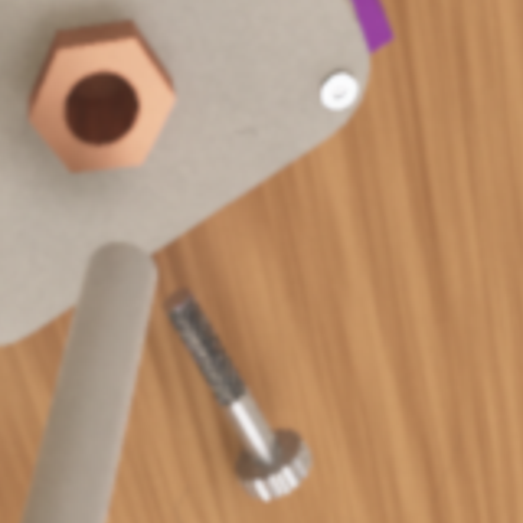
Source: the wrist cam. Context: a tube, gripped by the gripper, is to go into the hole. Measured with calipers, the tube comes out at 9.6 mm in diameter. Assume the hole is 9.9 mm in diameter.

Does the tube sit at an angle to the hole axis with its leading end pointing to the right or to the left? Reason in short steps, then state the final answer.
Leading end at (121, 273)
30 mm back along its center line: (85, 426)
If it were straight, that would be at (135, 422)
The difference has a component of 50.8 px to the left
At about 8.29 px/mm, that's 50.8 / 8.29 = 6.1 mm
Its tail end leans asin(6.1 / 30) = 12° that way, so its leading end points to the right
Answer: right

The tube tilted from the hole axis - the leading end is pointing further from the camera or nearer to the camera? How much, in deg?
0°

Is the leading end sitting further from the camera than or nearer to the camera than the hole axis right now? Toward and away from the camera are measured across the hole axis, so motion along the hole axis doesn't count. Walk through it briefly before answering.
Leading end at (121, 273), hole at (101, 109)
Gap along the axis ≈ 9.7 mm
Pushed straight in, it lands at (116, 231)
Its miss has a component of 122.6 px further from the camera
Scale that way ≈ 7.02 px/mm
Offset = 122.6 / 7.02 = 17.5 mm
Answer: further

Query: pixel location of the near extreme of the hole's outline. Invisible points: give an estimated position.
(97, 71)

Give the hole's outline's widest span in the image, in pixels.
79

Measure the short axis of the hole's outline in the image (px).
73

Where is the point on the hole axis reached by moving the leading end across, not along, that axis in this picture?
(105, 151)
